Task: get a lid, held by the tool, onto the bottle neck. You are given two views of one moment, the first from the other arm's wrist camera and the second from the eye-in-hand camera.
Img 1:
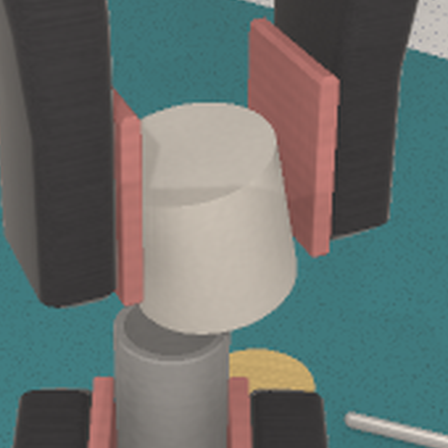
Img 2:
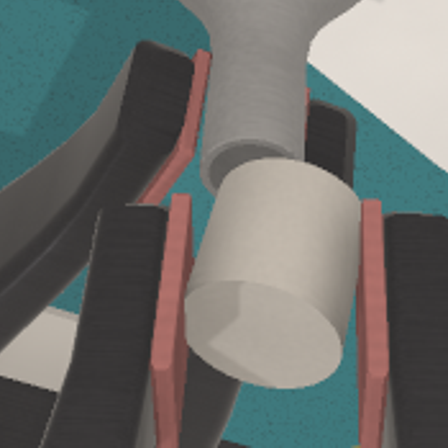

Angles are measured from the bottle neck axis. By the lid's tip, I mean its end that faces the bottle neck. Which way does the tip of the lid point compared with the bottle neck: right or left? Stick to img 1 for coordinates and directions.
Right
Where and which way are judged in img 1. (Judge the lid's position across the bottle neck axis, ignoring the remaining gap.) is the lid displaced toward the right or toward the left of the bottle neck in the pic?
toward the right
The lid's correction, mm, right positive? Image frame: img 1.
-4.3 mm
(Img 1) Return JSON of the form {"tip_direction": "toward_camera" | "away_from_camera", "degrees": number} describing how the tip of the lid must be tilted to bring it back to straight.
{"tip_direction": "toward_camera", "degrees": 5}
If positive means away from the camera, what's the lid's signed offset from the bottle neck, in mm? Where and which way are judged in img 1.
+1.7 mm
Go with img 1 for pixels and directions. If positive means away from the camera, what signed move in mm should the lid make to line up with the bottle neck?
-1.7 mm
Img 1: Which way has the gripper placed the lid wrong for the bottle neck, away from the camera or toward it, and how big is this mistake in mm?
Away from the camera, 1.7 mm.
